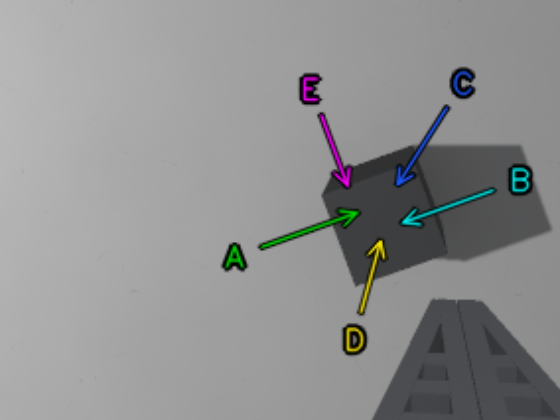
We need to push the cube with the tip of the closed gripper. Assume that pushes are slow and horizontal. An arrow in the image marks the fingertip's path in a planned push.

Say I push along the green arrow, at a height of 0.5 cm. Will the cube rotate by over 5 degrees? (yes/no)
no
